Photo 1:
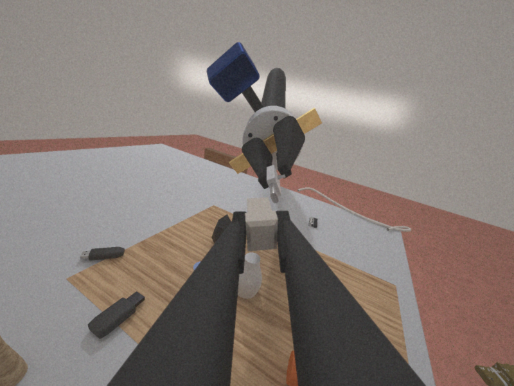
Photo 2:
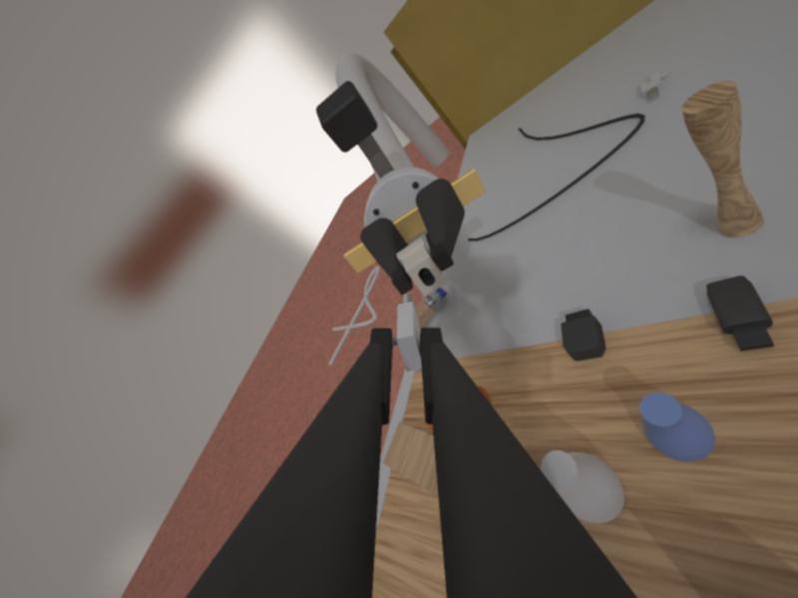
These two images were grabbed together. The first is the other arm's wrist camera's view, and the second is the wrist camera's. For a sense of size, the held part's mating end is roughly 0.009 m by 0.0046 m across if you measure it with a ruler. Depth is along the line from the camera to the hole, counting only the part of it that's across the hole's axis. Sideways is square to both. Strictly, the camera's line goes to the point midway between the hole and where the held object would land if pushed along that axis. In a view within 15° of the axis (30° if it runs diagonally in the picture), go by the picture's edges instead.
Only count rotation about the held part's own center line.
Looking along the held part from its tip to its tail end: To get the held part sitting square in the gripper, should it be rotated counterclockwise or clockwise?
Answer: Counterclockwise
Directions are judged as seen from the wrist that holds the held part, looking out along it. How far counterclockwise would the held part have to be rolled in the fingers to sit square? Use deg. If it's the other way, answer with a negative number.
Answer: -13
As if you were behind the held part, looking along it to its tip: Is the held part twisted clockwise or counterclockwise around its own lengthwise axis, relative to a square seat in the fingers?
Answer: Counterclockwise
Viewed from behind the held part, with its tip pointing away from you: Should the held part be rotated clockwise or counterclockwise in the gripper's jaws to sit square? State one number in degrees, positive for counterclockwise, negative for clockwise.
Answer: -13
